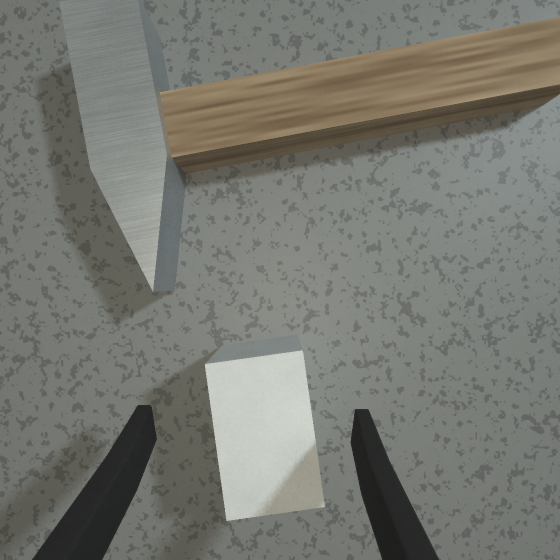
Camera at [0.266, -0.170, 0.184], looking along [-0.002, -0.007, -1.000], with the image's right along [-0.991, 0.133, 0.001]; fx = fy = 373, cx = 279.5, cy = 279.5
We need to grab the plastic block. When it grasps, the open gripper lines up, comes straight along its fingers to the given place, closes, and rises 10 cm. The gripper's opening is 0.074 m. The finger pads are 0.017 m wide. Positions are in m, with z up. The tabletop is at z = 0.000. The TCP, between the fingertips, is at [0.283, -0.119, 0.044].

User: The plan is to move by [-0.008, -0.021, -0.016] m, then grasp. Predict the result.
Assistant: It's held firmly, and lifts cleanly.

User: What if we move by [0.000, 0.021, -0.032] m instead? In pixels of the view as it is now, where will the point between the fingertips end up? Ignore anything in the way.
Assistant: [264, 443]

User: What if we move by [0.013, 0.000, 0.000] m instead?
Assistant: [218, 429]

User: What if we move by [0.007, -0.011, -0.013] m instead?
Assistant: [235, 387]
